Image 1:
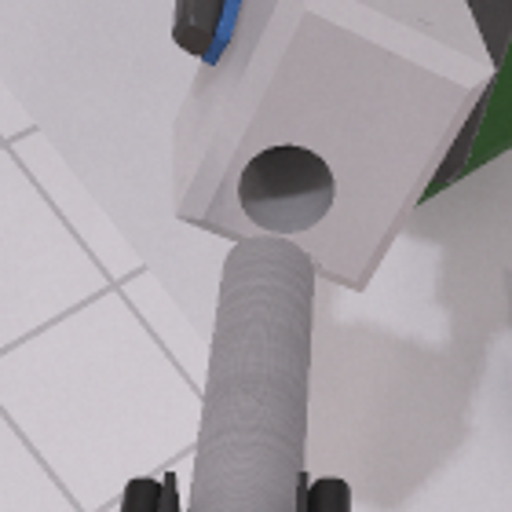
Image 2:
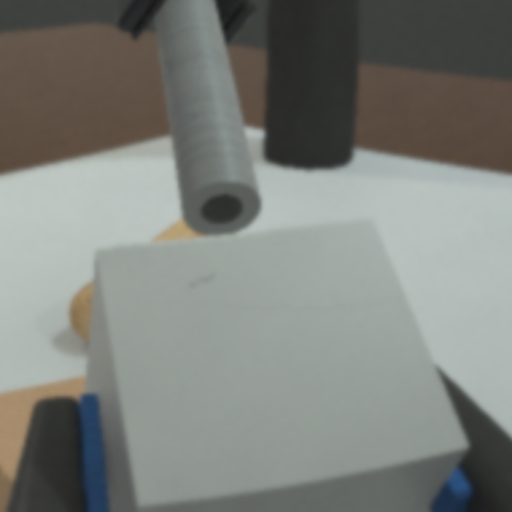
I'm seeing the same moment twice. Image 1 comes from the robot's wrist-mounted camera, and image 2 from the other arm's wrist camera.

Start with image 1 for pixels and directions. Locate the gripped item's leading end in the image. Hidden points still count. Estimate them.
(268, 276)
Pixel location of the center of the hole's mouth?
(286, 190)
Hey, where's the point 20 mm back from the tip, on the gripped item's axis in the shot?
(256, 395)
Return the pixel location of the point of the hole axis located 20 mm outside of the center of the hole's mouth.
(299, 286)
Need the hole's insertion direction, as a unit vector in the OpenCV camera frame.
[-0.11, -0.68, 0.73]
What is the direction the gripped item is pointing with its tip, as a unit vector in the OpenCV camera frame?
[0.00, -0.68, 0.73]
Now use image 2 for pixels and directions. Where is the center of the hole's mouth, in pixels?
(230, 347)
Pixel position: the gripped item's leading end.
(221, 209)
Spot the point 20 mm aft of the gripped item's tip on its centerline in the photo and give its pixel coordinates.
(202, 102)
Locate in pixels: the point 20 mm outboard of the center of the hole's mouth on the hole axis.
(193, 207)
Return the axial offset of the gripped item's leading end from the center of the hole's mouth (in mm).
19.6
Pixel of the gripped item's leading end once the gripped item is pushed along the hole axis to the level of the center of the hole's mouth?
(261, 345)
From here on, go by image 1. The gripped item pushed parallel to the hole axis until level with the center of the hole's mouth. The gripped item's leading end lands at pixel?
(258, 181)
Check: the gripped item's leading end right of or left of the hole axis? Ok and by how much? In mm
3.0 mm left
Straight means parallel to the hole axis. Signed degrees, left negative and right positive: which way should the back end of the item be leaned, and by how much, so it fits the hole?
+6°
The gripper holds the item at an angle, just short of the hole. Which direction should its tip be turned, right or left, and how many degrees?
Left, 6 degrees
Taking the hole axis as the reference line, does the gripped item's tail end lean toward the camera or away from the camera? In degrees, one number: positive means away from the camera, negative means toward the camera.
0
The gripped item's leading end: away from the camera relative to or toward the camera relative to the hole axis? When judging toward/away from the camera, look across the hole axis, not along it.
toward
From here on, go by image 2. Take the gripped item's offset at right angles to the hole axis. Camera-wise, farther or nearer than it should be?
Farther
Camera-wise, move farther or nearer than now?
Nearer
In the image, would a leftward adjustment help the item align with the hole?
Yes
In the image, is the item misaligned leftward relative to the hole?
No
